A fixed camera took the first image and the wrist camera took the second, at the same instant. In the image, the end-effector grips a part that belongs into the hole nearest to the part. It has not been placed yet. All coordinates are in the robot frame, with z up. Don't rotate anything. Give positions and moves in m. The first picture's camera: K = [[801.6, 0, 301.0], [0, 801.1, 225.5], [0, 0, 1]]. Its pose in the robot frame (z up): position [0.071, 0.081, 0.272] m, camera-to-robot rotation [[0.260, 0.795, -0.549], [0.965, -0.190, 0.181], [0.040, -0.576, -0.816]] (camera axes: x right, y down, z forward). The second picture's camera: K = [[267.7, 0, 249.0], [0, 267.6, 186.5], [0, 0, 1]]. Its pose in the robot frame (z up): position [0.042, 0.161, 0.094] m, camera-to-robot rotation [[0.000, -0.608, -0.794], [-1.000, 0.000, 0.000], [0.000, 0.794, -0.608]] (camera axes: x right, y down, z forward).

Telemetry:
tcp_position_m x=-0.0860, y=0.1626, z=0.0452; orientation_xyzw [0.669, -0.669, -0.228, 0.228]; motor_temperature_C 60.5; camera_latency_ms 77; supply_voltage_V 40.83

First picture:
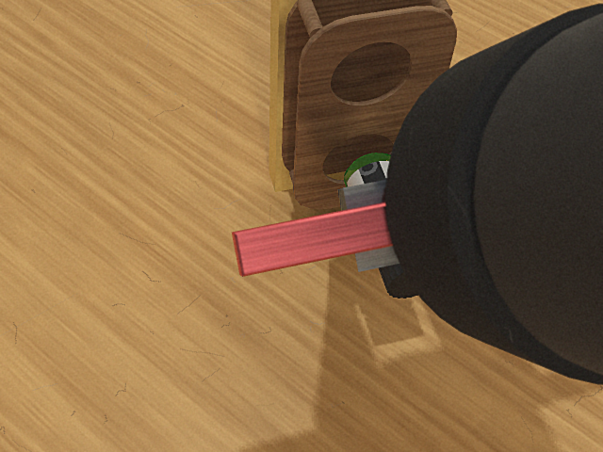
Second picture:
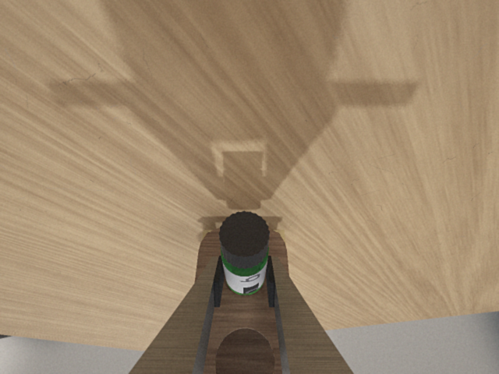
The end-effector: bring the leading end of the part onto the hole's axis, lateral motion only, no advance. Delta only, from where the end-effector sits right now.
x=0.0000, y=-0.0001, z=-0.0071
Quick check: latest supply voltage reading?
40.83 V
